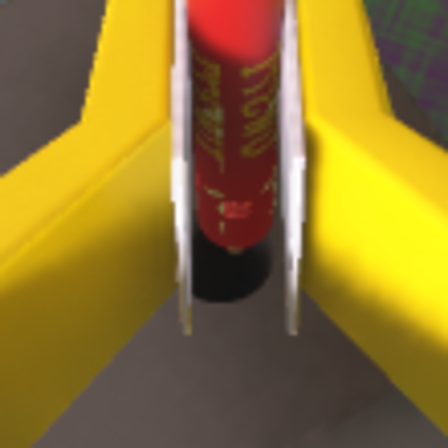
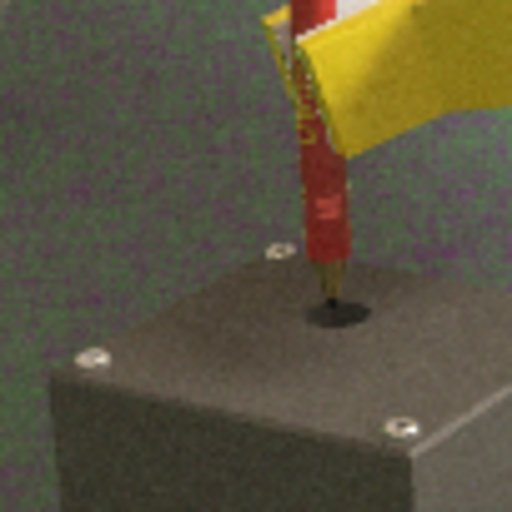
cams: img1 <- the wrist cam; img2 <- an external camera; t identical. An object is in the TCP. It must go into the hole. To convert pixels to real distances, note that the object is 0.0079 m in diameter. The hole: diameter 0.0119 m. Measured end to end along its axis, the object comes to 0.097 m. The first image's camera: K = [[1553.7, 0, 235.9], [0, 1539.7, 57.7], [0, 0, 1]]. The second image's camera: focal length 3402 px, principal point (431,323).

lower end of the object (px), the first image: (235,252)
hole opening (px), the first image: (220,253)
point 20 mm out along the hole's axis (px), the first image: (218,176)
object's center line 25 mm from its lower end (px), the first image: (235,153)
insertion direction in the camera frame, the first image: [0.00, 0.49, 0.87]
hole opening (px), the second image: (337,314)
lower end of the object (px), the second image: (332,310)
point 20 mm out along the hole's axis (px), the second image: (329,206)
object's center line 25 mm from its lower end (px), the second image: (323,175)
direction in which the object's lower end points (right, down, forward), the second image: [0.05, 0.92, 0.38]
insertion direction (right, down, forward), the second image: [0.05, 0.92, 0.38]
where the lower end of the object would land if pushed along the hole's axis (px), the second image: (333,311)
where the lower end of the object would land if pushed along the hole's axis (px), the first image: (235,252)

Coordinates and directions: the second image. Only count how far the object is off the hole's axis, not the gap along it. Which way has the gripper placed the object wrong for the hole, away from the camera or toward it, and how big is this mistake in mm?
Away from the camera, 2 mm.

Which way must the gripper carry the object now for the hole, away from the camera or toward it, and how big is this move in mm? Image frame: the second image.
Toward the camera, 2 mm.

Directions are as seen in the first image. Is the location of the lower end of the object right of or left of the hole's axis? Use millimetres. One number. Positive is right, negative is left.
2
